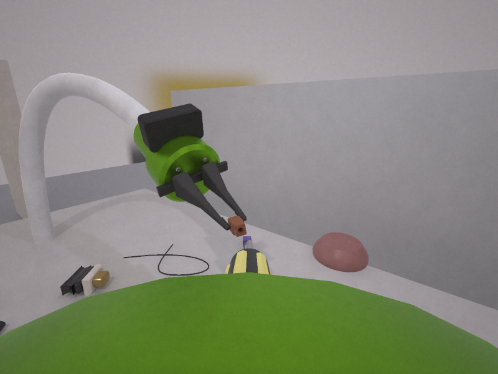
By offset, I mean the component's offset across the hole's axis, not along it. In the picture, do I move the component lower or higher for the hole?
Move it higher in the picture.
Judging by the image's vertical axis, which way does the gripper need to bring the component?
Up
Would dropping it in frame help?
No
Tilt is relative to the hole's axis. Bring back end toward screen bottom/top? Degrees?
Toward screen bottom, 10°
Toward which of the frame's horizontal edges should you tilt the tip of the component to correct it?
Toward the top edge
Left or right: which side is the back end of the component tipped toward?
Left
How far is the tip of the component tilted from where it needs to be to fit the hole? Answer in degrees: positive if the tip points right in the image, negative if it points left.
+18°
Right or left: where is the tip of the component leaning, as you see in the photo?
right
